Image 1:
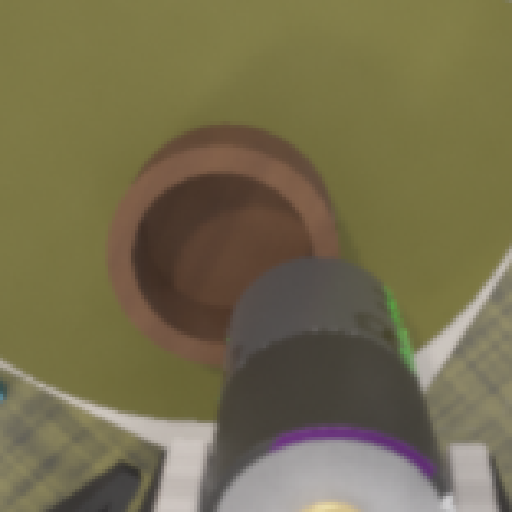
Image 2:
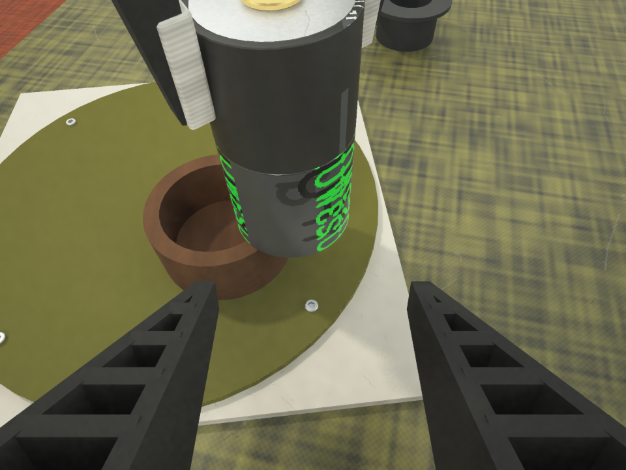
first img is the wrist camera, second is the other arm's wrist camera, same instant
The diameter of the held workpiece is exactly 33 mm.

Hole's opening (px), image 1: (222, 260)
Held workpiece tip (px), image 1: (316, 338)
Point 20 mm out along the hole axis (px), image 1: (213, 303)
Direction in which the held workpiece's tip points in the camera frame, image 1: [0.02, -0.30, 0.95]
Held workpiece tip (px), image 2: (292, 210)
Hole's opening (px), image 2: (215, 204)
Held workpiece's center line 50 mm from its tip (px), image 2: (277, 52)
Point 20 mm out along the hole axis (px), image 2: (200, 155)
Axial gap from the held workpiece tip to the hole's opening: 0.2 mm
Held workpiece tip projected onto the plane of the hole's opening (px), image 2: (293, 211)
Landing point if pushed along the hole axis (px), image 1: (316, 338)
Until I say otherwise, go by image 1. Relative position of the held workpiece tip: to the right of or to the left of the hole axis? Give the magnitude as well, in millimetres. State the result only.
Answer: Right, 18.1 mm
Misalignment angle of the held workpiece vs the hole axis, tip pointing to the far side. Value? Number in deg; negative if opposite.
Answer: 0
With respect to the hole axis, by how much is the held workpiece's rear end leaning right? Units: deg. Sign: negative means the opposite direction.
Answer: 0
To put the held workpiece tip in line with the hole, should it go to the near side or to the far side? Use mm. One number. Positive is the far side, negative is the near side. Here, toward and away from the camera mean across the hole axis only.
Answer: -14.5
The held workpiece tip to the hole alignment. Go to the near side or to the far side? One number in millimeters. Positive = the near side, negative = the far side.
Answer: 14.5
